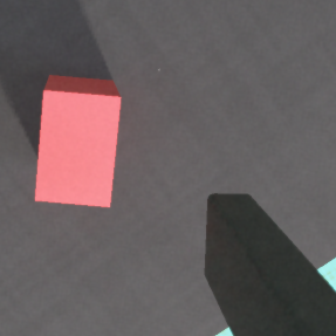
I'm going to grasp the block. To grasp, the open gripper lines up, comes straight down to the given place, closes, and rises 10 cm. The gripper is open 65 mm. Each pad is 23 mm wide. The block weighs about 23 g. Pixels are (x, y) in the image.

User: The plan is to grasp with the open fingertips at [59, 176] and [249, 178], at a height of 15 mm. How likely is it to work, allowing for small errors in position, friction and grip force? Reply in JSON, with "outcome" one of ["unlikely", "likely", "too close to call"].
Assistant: {"outcome": "unlikely"}
